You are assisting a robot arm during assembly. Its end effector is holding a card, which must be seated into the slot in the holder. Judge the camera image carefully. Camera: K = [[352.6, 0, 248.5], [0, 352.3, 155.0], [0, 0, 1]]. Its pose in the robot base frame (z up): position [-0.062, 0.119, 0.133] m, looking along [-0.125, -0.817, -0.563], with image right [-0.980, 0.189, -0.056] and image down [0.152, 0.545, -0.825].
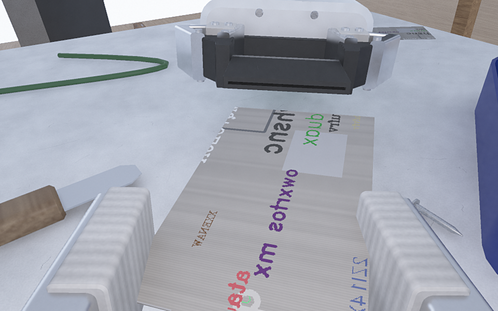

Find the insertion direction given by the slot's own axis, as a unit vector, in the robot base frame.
[-0.26, -0.96, -0.07]
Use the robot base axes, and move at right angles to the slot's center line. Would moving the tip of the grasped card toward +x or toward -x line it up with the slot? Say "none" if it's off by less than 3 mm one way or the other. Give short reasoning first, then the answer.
Move to the right ≈ -5.1 mm, along [-0.96, 0.25, 0.10]
Move further from the camera ≈ -0.9 mm, along [-0.08, 0.10, -0.99]
x: -5.1 × -0.96 + -0.9 × -0.08 = 5.0 mm
Final answer: +x
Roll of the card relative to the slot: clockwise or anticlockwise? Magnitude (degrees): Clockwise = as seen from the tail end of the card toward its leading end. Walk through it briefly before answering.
Across its leading end, its midline runs from [238, 107] to [370, 117]
Matched to the slot, that would run from [238, 102] to [369, 122]
So it's rolled about 5° anticlockwise
Final answer: Anticlockwise, 5°
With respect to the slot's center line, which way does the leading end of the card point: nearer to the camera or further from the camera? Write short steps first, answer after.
Leading end at [301, 112]
50 mm back along its center line: [270, 203]
If it were straight, that would be at [311, 187]
The difference has a component of 16.3 px further from the camera
At about 2.95 px/mm, that's 16.3 / 2.95 = 5.5 mm
Its tail end leans asin(5.5 / 50) = 6° that way, so its leading end points nearer to the camera
Final answer: Nearer
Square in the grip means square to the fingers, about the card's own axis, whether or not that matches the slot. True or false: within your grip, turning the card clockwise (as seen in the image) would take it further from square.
False
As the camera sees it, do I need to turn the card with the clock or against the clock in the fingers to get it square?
with
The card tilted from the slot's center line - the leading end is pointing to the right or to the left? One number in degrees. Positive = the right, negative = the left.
13
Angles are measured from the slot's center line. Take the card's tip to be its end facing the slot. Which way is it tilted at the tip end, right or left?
right
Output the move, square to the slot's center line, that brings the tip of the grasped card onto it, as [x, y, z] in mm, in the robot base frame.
[5.0, -1.4, 0.4]
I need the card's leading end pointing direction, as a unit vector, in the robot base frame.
[-0.46, -0.88, 0.06]
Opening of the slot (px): [286, 85]
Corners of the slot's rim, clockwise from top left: [229, 81], [343, 87], [343, 90], [229, 84]
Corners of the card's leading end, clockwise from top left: [238, 106], [370, 116], [370, 118], [238, 108]
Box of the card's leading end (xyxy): [238, 106, 370, 118]
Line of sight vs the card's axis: 32°
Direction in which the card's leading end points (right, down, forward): [0.28, -0.60, 0.75]
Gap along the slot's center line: 30.4 mm
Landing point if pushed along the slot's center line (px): [297, 86]
